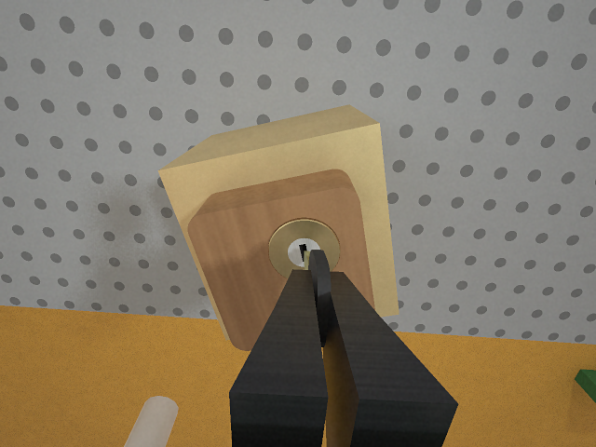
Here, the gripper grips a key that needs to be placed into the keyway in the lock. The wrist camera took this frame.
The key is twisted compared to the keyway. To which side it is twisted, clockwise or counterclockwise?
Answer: Clockwise
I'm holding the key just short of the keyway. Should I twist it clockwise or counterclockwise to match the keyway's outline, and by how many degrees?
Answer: Counterclockwise, 15 degrees.
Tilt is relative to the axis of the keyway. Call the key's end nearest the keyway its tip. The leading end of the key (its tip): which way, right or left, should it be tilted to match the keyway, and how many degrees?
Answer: Right, 4°
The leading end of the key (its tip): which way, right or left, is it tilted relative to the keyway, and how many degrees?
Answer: Left, 4°
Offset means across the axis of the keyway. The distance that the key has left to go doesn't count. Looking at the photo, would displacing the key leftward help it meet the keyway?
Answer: Yes
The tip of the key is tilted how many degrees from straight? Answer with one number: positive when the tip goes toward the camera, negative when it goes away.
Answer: -9°
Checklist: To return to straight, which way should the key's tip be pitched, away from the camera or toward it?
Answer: The tip should be pitched 9° toward the camera.
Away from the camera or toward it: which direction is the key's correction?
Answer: Away from the camera.
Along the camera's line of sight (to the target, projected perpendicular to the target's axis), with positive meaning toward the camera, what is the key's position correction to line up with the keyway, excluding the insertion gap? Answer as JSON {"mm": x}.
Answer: {"mm": -1}
